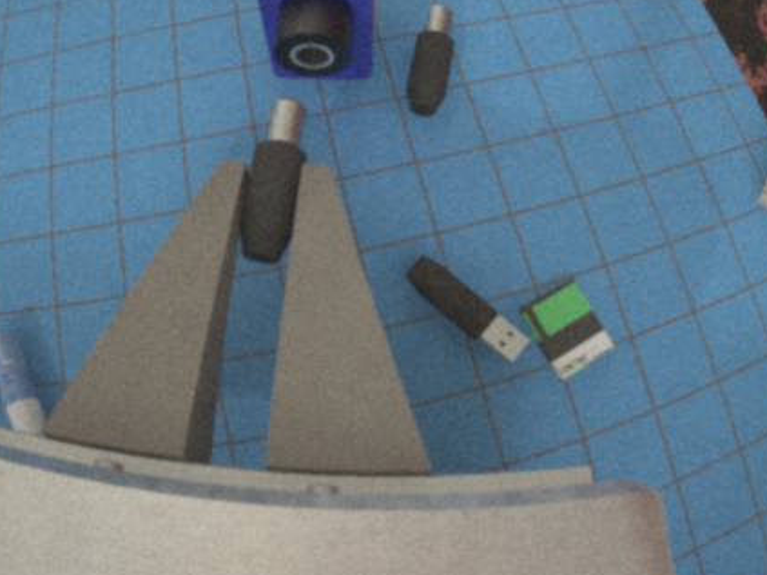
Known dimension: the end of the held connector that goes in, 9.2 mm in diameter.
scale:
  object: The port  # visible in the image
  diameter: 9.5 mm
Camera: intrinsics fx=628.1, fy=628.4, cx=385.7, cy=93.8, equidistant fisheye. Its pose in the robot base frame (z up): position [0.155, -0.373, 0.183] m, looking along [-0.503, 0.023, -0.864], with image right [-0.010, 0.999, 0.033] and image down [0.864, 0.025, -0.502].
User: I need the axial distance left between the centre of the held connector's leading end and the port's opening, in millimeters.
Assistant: 15.5 mm
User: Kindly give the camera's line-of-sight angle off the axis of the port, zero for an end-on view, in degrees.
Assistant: 57°
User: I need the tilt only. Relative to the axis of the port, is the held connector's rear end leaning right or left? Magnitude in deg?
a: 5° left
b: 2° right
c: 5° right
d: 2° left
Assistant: a
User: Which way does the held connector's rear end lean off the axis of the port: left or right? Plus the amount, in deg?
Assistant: Left, 5°
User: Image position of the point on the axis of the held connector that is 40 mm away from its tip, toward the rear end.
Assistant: (261, 253)
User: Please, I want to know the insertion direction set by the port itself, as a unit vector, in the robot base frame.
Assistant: [-1.00, 0.00, 0.00]
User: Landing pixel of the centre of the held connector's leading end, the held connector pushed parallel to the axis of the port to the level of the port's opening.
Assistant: (295, 53)
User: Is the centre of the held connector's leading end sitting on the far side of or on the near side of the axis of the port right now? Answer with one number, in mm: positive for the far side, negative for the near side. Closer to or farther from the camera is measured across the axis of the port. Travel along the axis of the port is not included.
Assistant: -0.4
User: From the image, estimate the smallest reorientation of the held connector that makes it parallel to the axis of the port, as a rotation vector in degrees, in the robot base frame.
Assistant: [0, 0, 5]
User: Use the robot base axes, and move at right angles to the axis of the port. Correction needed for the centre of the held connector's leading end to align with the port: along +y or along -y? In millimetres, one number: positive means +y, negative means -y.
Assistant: 4.5
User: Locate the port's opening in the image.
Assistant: (312, 56)
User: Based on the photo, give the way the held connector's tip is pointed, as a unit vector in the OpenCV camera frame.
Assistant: [0.10, -0.85, 0.51]
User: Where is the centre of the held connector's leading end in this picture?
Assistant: (290, 104)
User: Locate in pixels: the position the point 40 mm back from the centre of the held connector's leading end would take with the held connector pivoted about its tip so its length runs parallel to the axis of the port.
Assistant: (277, 255)
